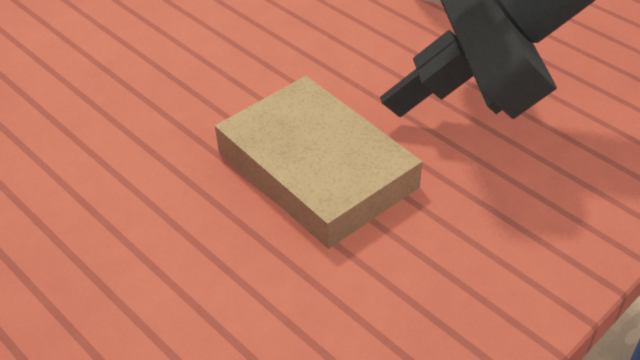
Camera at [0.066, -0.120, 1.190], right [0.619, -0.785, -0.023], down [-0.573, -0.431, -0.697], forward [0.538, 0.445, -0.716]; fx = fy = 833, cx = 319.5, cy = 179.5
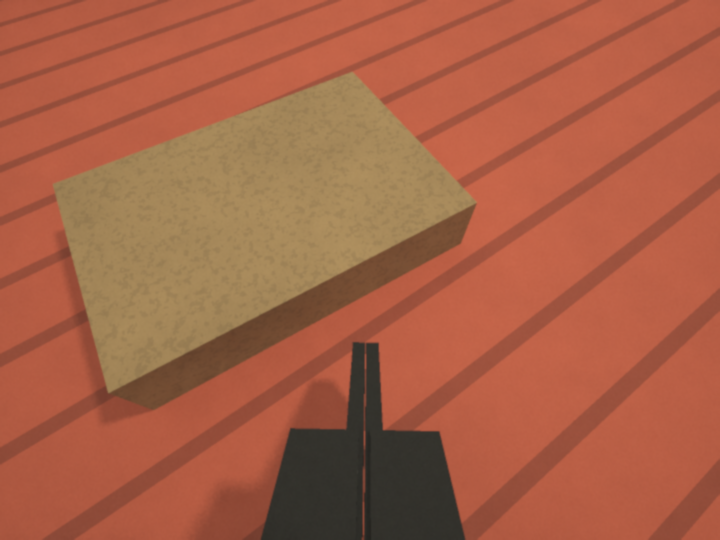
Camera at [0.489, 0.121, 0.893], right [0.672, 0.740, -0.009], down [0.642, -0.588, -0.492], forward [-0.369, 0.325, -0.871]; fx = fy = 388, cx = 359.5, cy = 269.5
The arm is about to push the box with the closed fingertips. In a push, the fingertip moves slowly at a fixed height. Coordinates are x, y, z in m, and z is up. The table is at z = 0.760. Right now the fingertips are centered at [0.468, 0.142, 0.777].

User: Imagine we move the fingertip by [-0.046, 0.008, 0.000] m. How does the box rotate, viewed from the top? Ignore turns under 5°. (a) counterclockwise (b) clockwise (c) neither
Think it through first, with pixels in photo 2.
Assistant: The push goes from [365, 374] to [293, 260].
In photo 2, it goes mostly up.
The center of mass is at [268, 215]. Projected to the push's height, it's at [265, 208].
The push's line passes through the center of mass.
Pushing up, through the center of mass, slides it with almost no turn.
Answer: c
